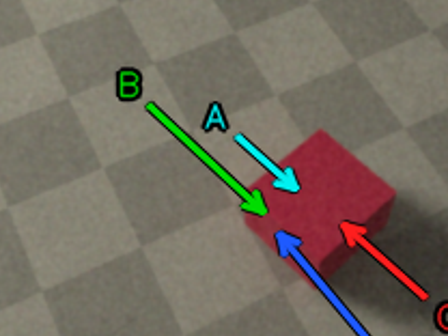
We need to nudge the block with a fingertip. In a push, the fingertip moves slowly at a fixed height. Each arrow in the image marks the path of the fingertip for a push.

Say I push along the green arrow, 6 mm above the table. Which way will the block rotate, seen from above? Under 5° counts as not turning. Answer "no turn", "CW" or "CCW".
CCW
